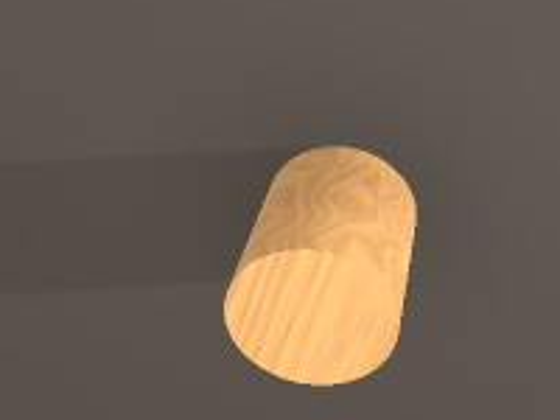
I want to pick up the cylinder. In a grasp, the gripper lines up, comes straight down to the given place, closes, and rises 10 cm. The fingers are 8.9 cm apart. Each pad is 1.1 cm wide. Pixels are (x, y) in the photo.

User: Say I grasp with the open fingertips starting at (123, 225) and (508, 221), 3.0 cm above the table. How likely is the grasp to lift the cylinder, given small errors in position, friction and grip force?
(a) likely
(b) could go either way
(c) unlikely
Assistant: a
